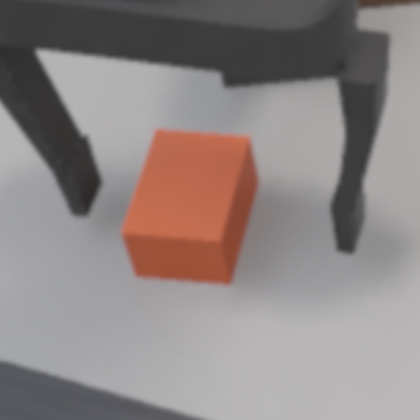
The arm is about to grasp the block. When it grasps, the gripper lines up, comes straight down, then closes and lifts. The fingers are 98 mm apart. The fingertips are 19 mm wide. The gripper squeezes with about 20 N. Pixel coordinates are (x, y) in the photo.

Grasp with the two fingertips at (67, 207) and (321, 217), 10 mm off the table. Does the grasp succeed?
Yes
